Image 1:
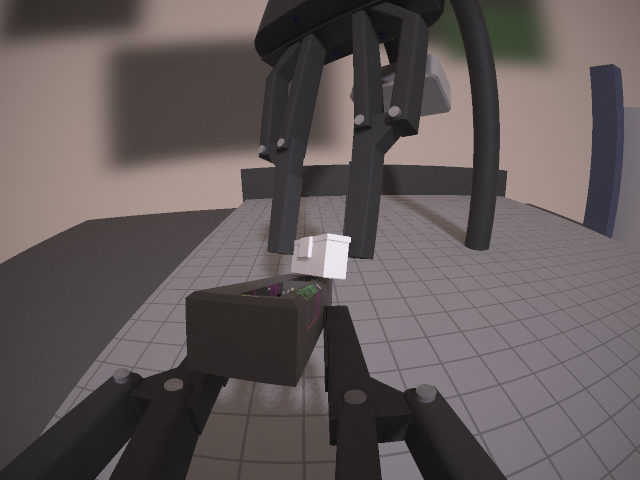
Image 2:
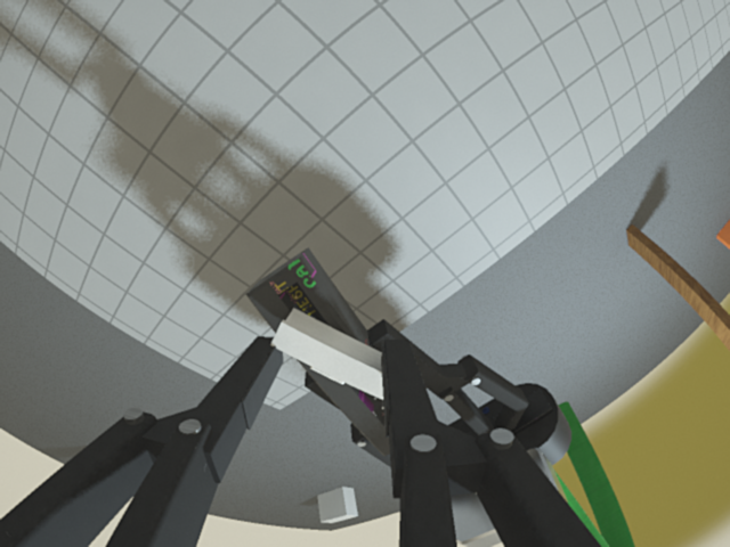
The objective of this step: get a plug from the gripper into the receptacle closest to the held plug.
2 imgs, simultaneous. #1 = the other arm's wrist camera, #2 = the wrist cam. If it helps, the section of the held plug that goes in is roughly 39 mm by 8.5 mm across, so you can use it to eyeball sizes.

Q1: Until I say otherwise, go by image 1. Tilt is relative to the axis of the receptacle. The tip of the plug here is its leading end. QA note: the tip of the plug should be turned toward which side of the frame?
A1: Right
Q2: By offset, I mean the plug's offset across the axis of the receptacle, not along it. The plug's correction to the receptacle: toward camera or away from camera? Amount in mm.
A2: Away from camera, 6.8 mm.
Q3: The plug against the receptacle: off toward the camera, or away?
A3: toward the camera
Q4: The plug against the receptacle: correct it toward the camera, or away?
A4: away
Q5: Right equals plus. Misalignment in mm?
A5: 2.8 mm
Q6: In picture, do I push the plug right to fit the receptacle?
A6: No
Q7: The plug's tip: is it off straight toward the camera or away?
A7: Toward, by 2°.
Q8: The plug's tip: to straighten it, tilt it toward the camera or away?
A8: Away, by 2°.
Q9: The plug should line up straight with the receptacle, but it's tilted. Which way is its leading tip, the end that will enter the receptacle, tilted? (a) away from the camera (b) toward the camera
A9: b
